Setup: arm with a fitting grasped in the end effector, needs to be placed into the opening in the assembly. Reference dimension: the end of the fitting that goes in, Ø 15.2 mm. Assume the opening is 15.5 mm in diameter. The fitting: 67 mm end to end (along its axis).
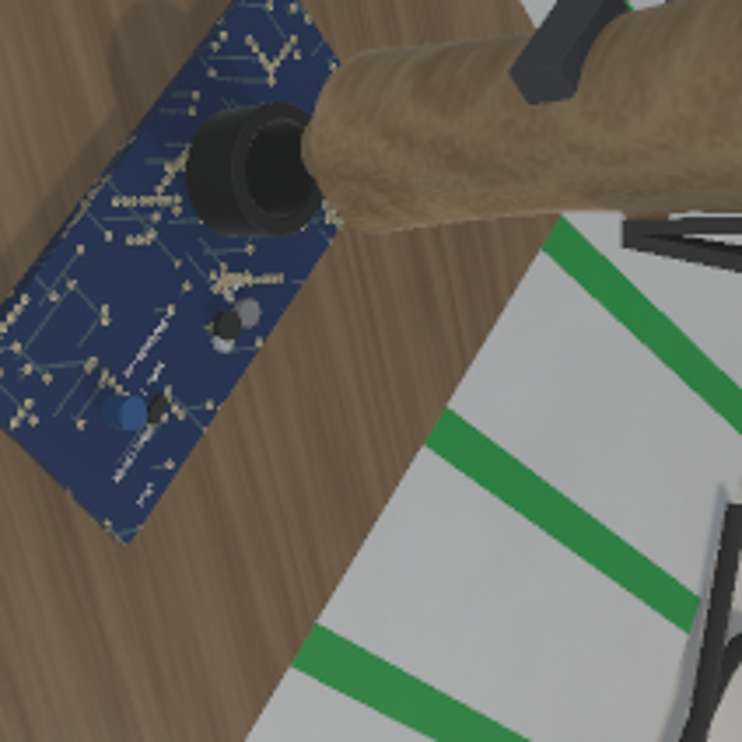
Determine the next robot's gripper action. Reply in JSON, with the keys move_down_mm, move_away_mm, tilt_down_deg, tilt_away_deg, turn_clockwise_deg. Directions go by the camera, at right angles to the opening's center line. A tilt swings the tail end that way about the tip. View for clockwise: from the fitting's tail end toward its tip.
{"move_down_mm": 2.6, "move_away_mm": 3.4, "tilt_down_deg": 0, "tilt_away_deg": 3, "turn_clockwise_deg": 0}
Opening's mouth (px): (282, 169)
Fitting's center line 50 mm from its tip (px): (696, 105)
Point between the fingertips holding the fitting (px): (648, 109)
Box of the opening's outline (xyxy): [247, 121, 316, 217]
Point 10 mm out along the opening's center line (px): (334, 164)
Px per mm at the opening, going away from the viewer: 4.5
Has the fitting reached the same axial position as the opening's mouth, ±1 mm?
No
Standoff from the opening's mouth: 12 mm
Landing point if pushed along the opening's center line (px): (266, 154)
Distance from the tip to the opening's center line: 4 mm
